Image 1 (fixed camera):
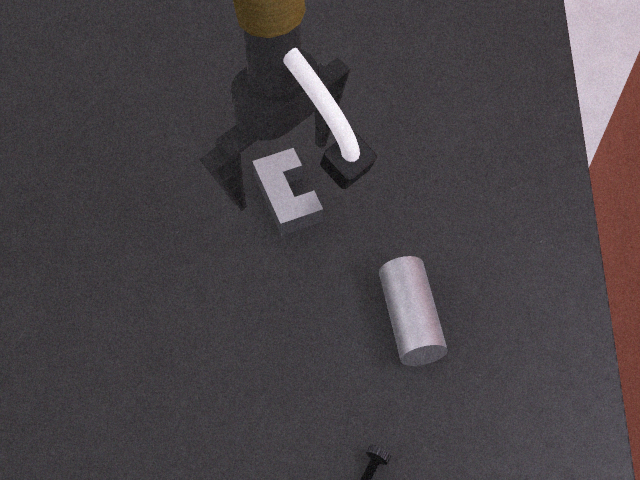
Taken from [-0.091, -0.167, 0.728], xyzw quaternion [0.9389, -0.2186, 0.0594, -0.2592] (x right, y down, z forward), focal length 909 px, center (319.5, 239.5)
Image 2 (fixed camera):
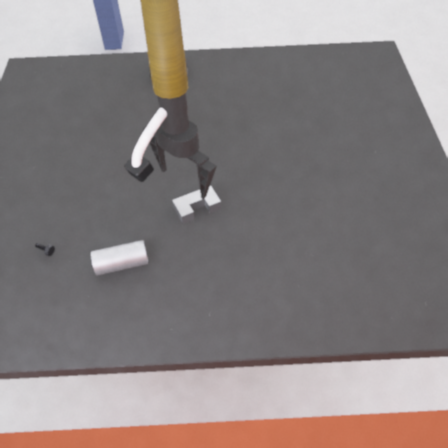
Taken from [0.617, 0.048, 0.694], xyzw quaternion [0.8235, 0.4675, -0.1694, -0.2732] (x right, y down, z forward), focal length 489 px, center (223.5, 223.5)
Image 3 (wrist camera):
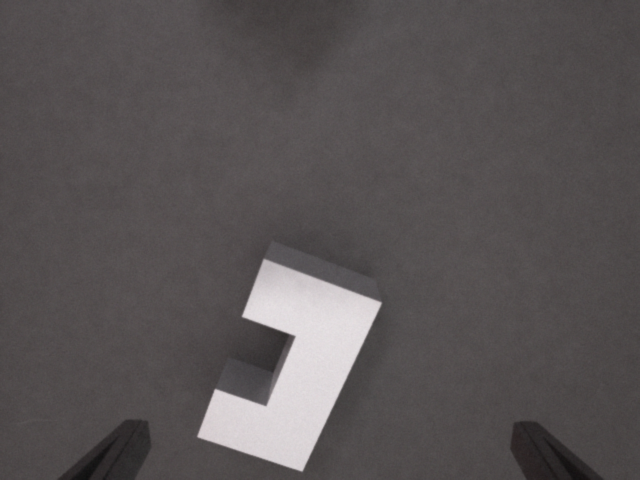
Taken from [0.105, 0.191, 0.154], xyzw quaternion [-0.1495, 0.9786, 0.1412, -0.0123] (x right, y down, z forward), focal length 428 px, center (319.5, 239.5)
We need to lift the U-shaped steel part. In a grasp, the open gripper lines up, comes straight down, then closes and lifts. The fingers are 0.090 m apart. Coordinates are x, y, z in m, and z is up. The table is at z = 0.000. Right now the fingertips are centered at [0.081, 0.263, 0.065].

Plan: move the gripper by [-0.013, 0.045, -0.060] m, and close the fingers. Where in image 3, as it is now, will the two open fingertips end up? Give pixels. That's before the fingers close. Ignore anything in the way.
[218, 424] and [435, 425]

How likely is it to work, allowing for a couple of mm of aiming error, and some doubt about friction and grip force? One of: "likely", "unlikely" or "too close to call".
unlikely

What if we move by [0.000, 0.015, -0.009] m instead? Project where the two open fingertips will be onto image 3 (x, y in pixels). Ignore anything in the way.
[153, 450] and [475, 452]

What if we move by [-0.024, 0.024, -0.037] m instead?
[244, 429] and [500, 430]

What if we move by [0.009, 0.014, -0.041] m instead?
[164, 374] and [421, 375]

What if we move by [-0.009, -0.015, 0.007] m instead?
[188, 413] and [587, 414]
